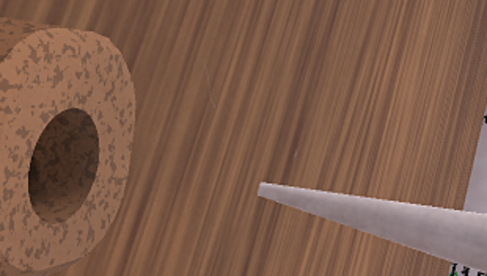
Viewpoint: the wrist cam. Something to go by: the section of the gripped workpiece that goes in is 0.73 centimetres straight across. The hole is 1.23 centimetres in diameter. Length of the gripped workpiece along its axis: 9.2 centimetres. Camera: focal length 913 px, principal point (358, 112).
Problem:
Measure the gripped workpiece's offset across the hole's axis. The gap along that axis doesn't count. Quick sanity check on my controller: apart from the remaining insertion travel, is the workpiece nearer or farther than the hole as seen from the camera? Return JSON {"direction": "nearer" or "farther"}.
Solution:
{"direction": "farther"}
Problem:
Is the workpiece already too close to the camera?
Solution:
No
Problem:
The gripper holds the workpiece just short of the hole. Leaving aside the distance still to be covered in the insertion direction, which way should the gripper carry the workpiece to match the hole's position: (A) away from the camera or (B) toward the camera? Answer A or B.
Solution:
B
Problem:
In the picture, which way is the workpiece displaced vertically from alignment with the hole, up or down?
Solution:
Up
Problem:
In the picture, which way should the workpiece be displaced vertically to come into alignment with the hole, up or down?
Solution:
Down
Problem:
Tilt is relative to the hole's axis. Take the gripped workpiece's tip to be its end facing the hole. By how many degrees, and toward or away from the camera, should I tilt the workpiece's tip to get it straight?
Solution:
9.3 degrees, away from the camera.
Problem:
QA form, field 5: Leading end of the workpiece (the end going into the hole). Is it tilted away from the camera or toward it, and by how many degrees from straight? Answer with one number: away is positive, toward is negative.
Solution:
-9.3°
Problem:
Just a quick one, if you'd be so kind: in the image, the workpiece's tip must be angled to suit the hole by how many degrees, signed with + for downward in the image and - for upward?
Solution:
+1.9°
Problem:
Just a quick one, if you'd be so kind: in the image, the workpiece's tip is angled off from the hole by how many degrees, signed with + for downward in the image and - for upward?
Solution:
-1.9°
